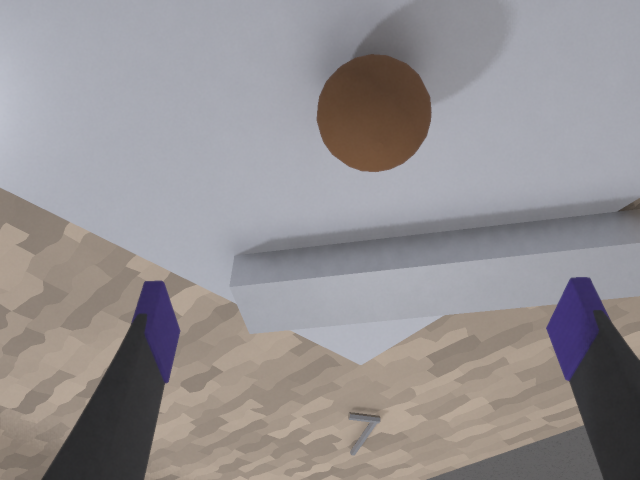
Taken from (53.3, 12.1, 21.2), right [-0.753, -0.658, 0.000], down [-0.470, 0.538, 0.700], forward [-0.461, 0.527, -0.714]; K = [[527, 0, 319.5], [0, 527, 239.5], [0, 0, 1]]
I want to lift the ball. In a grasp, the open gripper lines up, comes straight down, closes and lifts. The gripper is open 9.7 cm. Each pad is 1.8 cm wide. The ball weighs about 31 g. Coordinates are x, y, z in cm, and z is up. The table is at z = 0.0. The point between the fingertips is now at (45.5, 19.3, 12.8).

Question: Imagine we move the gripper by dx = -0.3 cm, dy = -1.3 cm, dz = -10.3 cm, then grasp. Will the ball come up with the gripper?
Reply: Yes

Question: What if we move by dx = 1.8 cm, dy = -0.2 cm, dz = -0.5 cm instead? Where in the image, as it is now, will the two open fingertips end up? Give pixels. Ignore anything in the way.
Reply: (115, 256) and (516, 252)

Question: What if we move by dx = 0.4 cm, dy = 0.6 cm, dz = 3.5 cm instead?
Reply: (107, 444) and (573, 441)

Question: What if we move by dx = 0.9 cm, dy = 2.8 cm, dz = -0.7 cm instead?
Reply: (99, 319) and (442, 317)

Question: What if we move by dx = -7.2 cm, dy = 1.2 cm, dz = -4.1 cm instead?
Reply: (341, 313) and (594, 311)

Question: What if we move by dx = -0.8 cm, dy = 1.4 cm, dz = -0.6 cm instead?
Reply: (176, 322) and (521, 320)
